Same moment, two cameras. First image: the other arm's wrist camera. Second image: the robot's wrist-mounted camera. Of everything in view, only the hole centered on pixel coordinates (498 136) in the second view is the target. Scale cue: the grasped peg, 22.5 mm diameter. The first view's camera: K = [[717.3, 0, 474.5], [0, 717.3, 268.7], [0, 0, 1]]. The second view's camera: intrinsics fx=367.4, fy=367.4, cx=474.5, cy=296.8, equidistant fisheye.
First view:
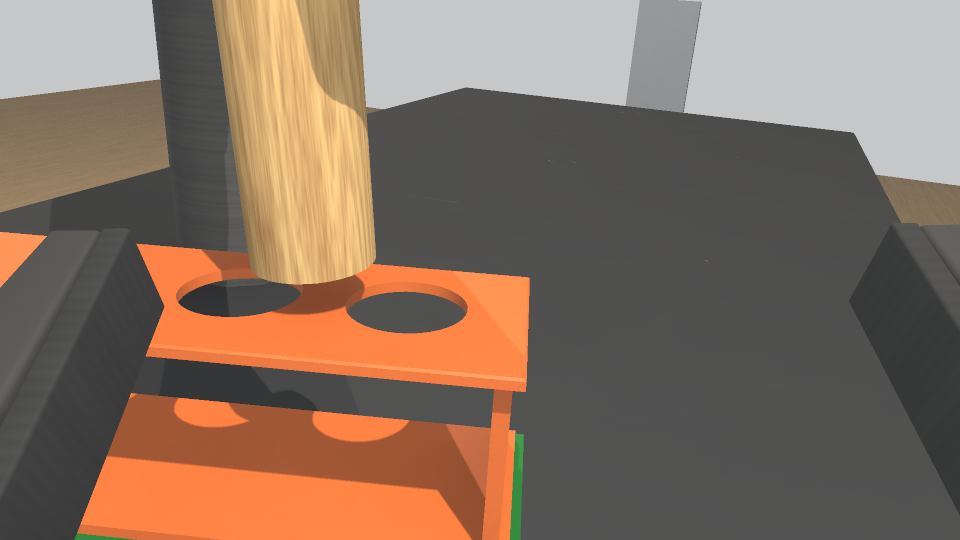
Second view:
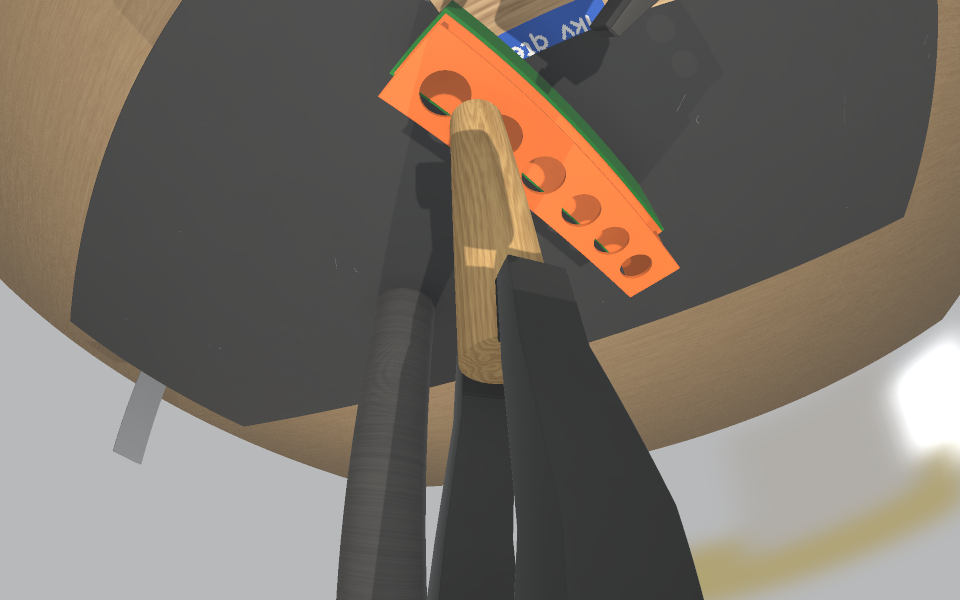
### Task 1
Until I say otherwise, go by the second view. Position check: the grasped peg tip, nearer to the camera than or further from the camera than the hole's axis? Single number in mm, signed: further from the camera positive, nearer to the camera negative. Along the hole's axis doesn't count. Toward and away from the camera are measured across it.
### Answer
-11.3
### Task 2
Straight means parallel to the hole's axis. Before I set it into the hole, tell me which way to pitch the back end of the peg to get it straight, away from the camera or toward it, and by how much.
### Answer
Toward the camera by 2°
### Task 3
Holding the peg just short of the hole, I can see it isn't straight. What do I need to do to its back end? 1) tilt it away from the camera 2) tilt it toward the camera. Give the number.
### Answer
2
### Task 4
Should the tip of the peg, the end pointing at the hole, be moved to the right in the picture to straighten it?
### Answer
Yes
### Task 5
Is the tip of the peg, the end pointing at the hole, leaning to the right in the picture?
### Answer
No
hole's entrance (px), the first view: [240, 290]
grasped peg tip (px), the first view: [314, 259]
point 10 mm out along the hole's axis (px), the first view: [237, 240]
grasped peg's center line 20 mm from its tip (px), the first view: [302, 150]
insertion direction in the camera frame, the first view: [-0.06, 0.93, 0.37]
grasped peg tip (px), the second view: [476, 122]
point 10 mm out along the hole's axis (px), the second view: [499, 146]
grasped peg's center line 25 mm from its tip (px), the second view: [480, 150]
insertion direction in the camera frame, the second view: [0.00, -0.77, 0.64]
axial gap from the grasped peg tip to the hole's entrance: 8.1 mm
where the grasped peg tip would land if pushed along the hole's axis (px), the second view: [476, 115]
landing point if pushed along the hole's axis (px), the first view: [315, 299]
